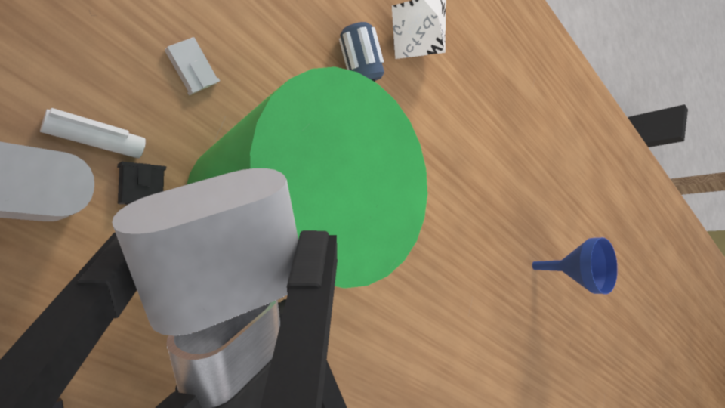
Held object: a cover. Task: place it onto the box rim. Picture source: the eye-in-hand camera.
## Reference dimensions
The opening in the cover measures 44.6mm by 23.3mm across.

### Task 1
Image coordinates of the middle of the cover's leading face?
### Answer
(229, 292)
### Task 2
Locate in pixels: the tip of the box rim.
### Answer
(225, 317)
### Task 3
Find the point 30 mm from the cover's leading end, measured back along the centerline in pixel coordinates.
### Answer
(206, 209)
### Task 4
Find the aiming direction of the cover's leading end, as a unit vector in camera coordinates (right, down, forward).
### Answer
[0.11, 0.90, 0.43]
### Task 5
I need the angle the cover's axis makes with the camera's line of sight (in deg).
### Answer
58°
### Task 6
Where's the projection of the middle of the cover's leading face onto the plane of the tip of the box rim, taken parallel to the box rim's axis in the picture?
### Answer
(237, 337)
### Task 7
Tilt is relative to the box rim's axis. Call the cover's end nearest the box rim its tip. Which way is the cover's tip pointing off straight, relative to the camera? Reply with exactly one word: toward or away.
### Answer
toward
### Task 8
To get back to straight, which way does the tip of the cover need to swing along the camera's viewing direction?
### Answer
Away from the camera
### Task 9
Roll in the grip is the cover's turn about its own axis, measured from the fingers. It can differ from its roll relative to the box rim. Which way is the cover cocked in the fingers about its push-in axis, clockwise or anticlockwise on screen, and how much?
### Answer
anticlockwise, 30°
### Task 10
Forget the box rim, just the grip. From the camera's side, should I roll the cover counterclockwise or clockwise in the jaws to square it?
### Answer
clockwise
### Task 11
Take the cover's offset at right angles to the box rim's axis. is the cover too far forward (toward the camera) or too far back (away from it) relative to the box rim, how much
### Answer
too far forward, 12.3 mm
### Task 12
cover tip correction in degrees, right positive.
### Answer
-5
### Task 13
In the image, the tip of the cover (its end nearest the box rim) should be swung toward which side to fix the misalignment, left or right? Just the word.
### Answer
left
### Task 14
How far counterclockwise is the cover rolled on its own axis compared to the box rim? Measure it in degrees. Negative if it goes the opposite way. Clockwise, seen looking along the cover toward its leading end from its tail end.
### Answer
-30
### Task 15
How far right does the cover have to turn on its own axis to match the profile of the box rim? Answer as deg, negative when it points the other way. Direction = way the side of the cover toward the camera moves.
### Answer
+30
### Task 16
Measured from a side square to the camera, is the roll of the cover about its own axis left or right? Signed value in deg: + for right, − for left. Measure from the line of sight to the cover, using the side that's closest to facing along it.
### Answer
+7
